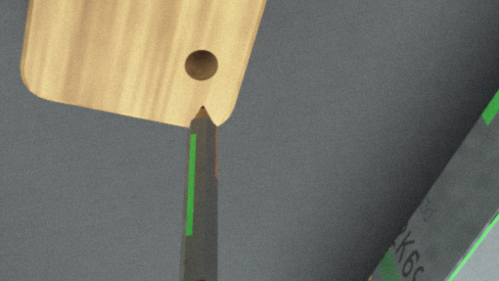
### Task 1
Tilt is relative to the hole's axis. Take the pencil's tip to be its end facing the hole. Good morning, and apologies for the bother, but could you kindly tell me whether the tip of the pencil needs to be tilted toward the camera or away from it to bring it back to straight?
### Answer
Toward

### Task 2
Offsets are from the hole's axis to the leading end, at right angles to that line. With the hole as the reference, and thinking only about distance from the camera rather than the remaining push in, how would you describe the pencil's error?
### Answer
Further from the camera than the target

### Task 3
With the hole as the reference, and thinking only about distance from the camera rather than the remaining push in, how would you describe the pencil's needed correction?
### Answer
Closer to the camera

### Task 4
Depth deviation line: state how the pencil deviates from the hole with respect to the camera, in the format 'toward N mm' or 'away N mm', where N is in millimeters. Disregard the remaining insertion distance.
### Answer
away 8.9 mm

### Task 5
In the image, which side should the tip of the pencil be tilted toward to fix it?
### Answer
Left
